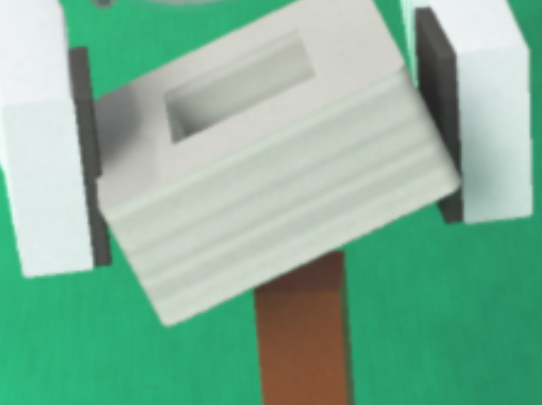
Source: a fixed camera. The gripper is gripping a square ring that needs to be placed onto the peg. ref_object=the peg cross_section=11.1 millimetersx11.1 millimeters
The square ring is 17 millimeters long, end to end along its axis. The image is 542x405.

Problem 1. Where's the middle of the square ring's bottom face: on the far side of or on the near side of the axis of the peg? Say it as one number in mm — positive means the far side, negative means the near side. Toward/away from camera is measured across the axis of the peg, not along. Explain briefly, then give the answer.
Bottom at (294, 197), peg at (299, 271)
Gap along the axis ≈ 10.2 mm
Pushed straight on, it lands at (299, 267)
Its miss has a component of 3.4 px to the far side
Scale that way ≈ 3.69 px/mm
Offset = 3.4 / 3.69 = 0.9 mm
Final answer: 0.9

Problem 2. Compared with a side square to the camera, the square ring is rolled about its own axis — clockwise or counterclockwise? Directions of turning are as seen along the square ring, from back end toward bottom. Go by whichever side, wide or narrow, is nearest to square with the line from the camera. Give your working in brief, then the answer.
Across its bottom, its midline runs from (155, 264) to (435, 130)
Square to the camera, that would run from (156, 268) to (433, 126)
So it's rolled about 4° clockwise
Final answer: clockwise

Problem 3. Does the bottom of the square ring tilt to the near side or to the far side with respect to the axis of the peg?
near side

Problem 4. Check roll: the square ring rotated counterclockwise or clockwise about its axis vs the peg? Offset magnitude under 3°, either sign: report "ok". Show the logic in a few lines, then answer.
Across its bottom, its midline runs from (155, 264) to (435, 130)
Matched to the peg, that would run from (156, 249) to (438, 143)
So it's rolled about 12° counterclockwise
Final answer: counterclockwise

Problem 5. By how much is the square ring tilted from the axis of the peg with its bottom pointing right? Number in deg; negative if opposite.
21

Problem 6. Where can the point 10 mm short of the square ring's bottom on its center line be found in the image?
(261, 132)

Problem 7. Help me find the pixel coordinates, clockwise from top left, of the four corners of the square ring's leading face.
(147, 205), (409, 79), (465, 188), (164, 331)

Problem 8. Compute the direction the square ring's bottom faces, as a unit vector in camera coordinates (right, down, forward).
[0.43, 0.84, 0.33]

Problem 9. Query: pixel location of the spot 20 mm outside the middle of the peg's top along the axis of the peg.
(288, 131)
